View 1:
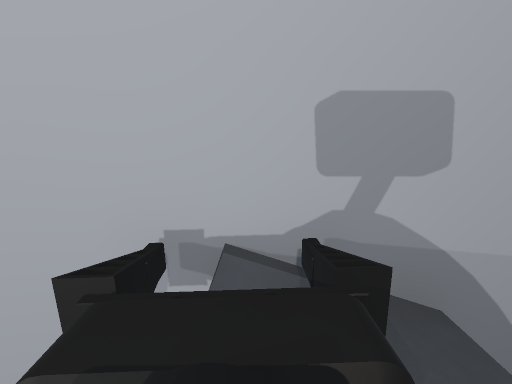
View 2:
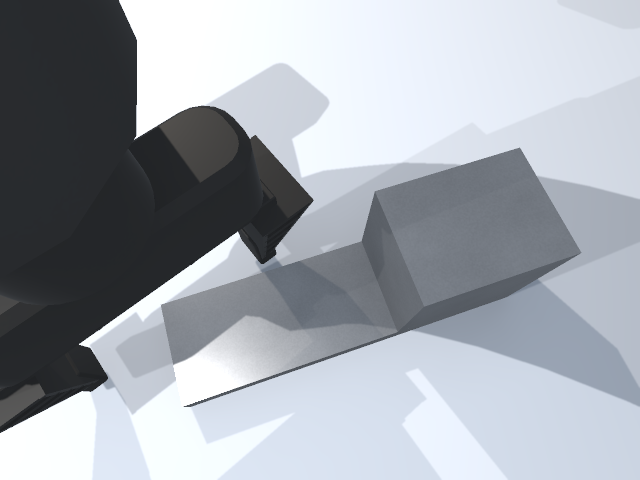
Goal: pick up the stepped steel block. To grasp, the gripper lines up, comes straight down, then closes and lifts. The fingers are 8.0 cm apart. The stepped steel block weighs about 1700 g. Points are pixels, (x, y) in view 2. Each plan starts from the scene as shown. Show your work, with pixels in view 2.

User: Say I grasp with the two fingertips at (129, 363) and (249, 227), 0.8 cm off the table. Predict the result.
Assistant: Way in: clear.
The fingers overlap it by 0.5 cm from their tips.
They meet a corner or a slope.
That's too steep for friction to hold.
Answer: It slips out as the fingers close.

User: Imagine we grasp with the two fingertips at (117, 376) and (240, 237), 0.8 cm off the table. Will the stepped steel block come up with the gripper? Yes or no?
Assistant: Way in: clear.
The fingers overlap it by 0.5 cm from their tips.
They meet a corner or a slope.
That's too steep for friction to hold.
Answer: No
